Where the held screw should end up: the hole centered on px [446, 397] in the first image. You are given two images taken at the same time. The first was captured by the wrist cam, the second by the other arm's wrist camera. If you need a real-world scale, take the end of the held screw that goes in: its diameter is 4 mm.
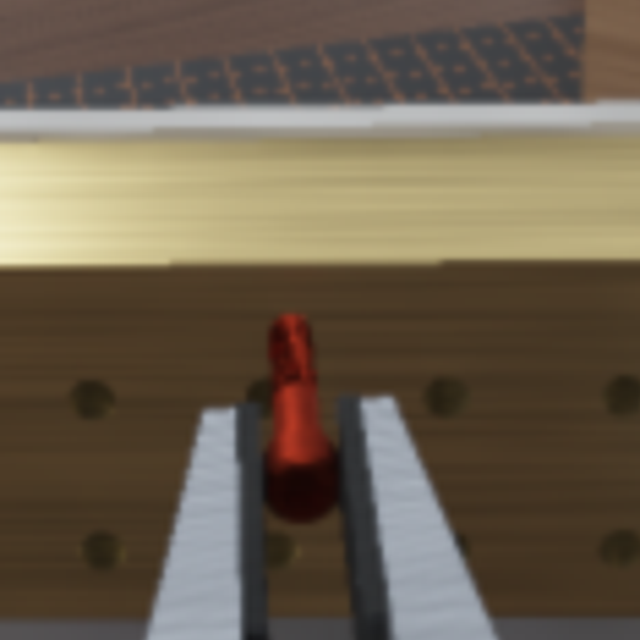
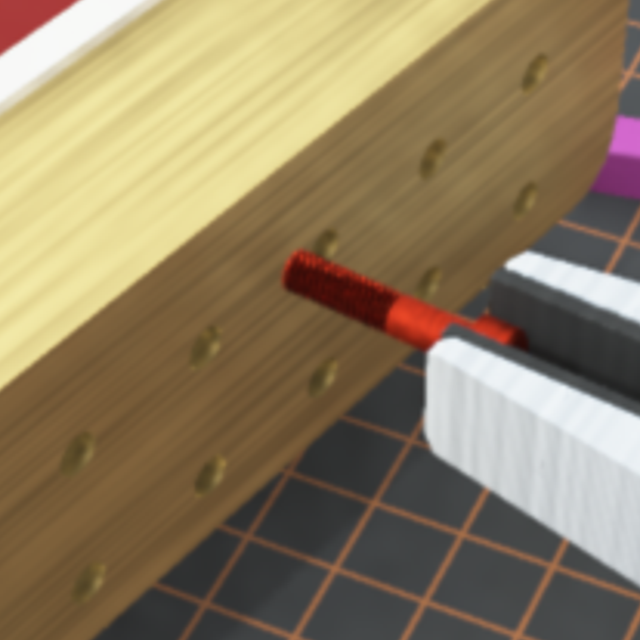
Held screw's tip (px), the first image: (289, 332)
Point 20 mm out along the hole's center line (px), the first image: (454, 545)
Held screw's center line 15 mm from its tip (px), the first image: (298, 438)
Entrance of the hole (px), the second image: (323, 249)
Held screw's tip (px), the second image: (293, 269)
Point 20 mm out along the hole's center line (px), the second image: (497, 345)
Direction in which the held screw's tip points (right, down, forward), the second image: [-0.80, -0.35, 0.48]
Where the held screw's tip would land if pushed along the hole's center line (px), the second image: (224, 230)
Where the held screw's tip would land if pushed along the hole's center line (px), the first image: (294, 283)
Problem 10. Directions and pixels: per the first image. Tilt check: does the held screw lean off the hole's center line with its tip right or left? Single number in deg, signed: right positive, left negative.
-6
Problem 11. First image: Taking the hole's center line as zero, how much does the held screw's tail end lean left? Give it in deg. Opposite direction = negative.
-6
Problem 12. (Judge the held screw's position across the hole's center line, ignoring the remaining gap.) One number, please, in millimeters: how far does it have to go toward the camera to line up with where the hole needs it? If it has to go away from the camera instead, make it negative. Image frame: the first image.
-11.7 mm
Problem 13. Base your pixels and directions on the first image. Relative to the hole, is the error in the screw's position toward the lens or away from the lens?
Toward the lens
